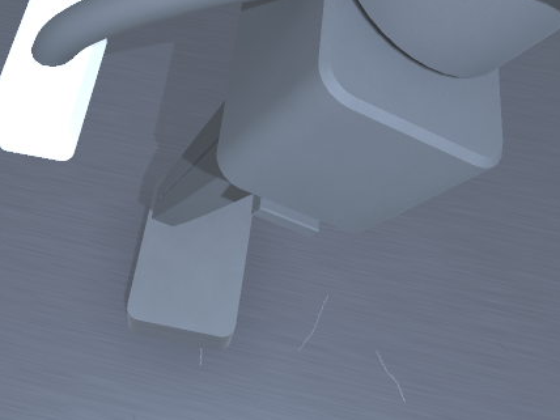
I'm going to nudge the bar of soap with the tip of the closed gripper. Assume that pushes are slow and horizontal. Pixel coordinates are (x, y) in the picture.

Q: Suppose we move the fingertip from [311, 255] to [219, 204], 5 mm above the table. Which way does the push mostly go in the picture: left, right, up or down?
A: left

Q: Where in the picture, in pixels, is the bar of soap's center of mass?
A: [192, 260]

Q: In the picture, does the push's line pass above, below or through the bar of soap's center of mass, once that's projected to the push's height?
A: Above it

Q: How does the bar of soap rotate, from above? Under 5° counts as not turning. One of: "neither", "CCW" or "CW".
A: CCW
